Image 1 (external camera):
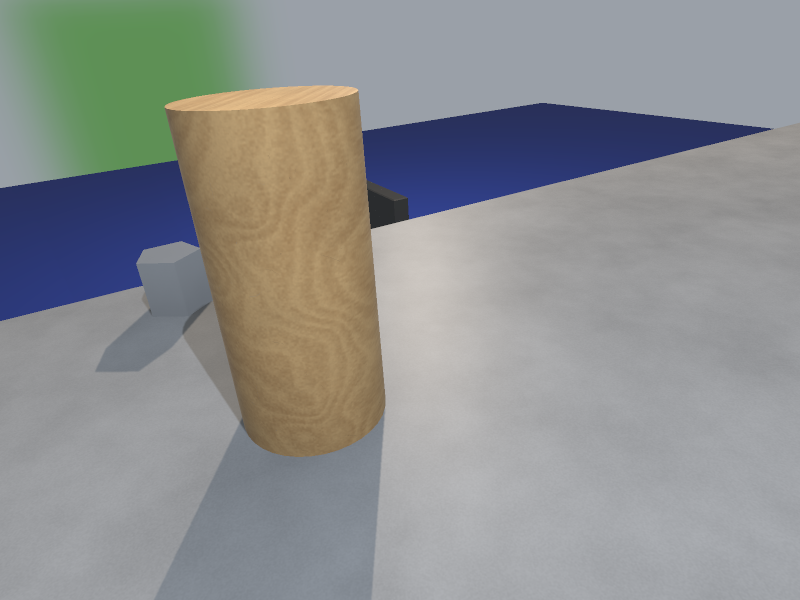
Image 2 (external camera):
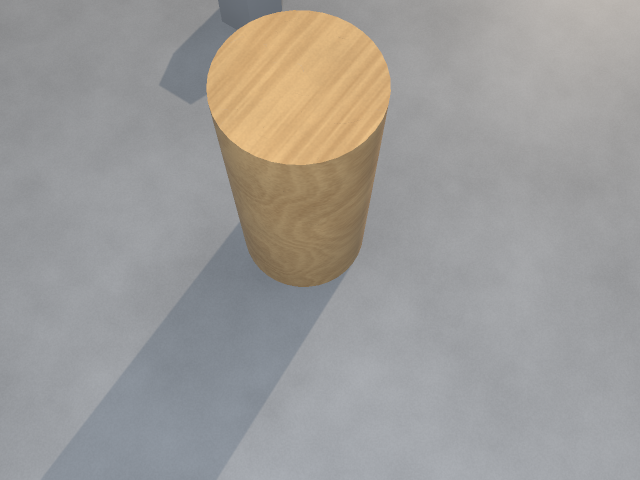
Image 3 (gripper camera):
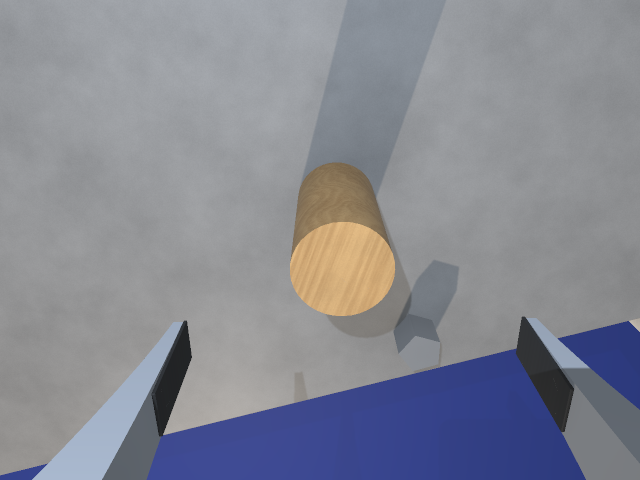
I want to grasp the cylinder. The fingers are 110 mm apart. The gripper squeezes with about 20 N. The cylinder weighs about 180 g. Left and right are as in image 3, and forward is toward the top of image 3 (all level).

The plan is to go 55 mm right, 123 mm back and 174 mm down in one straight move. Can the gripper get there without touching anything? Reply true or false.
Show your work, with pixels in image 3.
Path of the gripper's tip: (353, 337) to (410, 343)
Height above the table: 224 mm to 51 mm
Nothing is in the way.
Answer: true
